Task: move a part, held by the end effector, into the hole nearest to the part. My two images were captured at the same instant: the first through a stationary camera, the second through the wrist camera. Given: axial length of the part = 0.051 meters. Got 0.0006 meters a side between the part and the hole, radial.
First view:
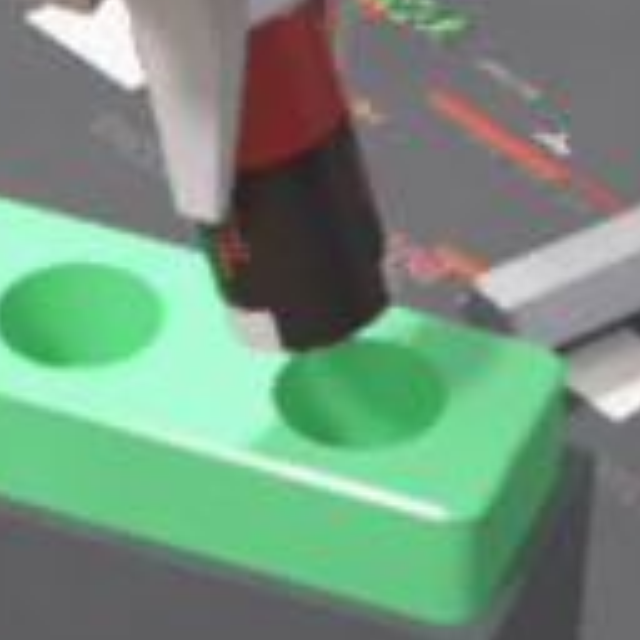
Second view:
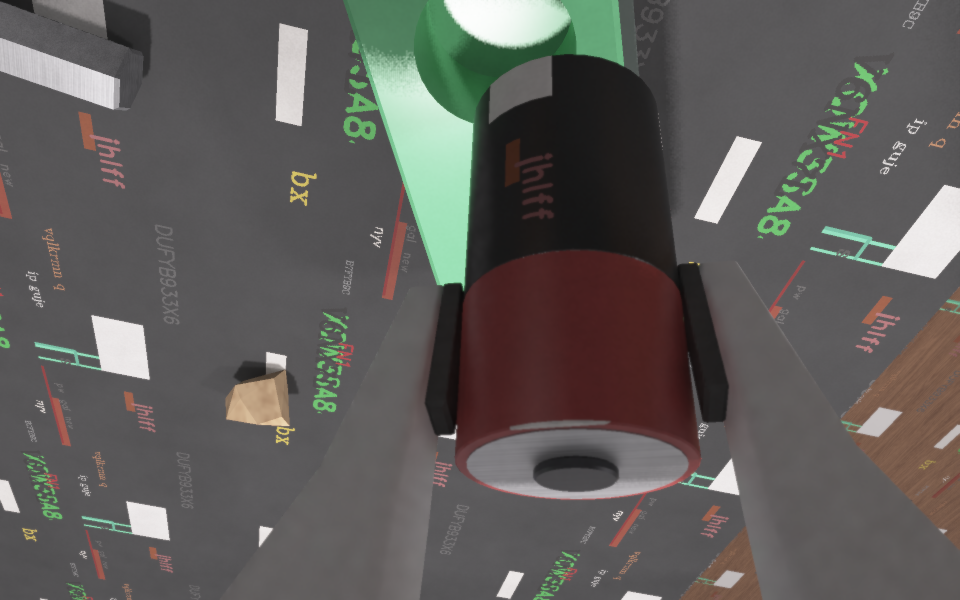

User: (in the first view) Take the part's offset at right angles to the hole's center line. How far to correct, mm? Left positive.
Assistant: -6.8 mm
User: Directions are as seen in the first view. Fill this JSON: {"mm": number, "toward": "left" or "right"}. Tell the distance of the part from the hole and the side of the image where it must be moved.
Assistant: {"mm": 6.8, "toward": "right"}
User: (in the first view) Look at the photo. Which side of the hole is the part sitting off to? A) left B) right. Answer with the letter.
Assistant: A
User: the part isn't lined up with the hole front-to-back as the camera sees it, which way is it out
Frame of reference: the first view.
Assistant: forward, toward the camera
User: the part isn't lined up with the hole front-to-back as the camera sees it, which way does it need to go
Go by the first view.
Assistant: back, away from the camera
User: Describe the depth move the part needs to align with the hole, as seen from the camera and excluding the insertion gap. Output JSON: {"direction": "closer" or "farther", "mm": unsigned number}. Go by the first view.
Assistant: {"direction": "farther", "mm": 8.9}
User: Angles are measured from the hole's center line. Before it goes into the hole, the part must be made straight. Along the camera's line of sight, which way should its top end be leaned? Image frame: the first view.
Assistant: Toward the camera
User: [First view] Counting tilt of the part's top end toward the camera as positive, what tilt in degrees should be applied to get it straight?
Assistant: 9°
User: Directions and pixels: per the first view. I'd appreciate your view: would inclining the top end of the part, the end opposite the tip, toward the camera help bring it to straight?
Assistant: Yes
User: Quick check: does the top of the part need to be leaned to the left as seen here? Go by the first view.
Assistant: No.
